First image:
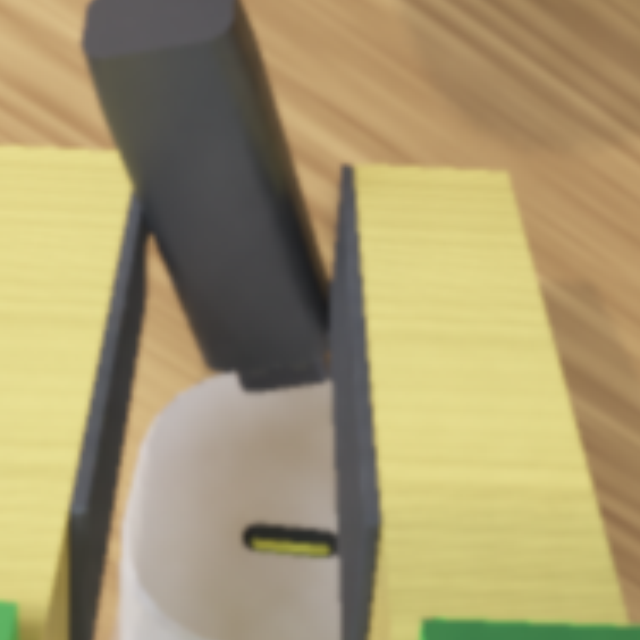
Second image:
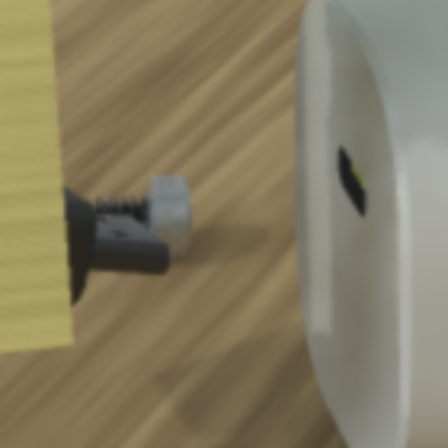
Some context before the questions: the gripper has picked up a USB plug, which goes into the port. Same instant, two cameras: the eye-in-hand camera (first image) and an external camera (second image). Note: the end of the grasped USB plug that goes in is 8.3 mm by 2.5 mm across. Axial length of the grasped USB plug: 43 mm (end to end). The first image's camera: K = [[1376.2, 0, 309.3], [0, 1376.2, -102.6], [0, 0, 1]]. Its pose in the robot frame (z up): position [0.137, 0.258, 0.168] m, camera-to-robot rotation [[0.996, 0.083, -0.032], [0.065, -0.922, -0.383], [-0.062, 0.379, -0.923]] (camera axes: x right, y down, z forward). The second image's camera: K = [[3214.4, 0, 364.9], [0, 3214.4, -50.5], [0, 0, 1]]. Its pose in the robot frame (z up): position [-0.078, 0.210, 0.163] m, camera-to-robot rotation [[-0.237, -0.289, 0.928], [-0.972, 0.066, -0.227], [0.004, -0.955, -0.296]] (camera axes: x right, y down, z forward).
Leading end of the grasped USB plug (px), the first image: [286, 378]
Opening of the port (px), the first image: [291, 540]
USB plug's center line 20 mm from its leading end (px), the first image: [234, 230]
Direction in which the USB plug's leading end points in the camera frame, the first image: [0.19, 0.78, 0.59]
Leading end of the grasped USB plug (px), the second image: [148, 246]
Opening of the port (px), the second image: [351, 181]
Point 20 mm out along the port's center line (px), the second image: [81, 204]
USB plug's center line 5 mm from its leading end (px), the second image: [85, 241]
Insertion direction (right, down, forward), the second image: [0.97, -0.07, 0.23]
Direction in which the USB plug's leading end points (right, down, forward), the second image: [0.85, 0.12, 0.51]
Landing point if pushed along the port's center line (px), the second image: [356, 228]
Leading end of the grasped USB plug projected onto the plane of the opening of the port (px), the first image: [277, 511]

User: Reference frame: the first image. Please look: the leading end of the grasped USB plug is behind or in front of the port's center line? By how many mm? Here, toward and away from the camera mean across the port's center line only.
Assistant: 3.1 mm behind

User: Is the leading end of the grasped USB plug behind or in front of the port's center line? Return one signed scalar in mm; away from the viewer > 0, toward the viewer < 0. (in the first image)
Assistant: 3.1

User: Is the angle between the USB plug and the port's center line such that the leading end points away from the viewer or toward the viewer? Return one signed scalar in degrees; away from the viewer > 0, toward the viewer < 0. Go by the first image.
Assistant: 15.2

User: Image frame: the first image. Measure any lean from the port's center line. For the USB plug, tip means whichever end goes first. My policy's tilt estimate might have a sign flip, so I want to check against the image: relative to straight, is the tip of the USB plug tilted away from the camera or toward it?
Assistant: The tip is tilted away from the camera.

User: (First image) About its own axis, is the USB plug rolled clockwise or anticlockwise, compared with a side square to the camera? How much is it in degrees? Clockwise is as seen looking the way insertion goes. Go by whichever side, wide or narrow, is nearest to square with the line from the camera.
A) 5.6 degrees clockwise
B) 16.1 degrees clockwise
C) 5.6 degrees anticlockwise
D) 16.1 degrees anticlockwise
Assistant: B
